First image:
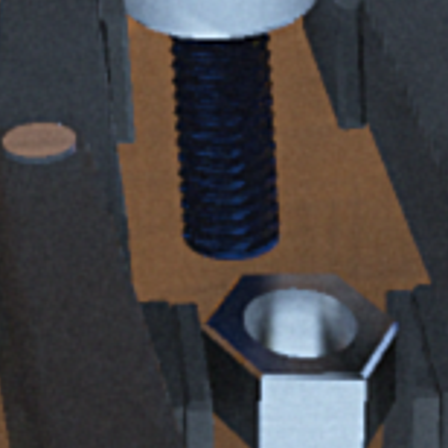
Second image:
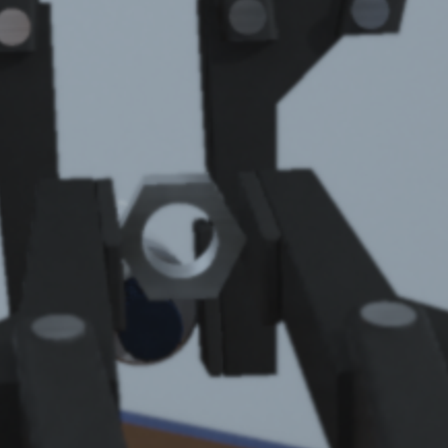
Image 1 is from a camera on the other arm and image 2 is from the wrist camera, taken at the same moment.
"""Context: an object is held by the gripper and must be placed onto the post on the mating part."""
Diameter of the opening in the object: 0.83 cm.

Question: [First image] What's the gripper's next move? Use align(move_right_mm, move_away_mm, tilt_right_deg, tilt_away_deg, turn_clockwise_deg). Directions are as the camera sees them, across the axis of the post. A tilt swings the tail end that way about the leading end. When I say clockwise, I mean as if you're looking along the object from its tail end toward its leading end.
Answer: align(-4.9, 10.8, 4, -6, 0)
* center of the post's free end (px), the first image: (231, 239)
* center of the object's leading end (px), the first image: (300, 322)
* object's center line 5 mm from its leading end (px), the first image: (298, 379)
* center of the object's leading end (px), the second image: (177, 228)
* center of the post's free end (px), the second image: (150, 328)
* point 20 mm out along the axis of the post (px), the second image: (163, 356)
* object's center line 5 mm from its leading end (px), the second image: (179, 237)
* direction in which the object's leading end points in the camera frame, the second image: [0.09, -0.01, 1.00]
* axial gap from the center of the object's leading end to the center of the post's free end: 1.2 mm
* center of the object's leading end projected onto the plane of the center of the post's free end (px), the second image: (177, 228)
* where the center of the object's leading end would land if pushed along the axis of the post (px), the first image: (299, 306)
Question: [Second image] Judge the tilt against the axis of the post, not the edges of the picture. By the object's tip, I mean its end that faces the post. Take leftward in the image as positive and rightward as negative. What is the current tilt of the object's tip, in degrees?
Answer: -3°
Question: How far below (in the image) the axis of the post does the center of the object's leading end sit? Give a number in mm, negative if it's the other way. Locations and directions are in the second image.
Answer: -11.4
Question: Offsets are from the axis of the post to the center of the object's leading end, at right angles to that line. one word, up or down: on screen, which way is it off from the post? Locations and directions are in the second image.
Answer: up
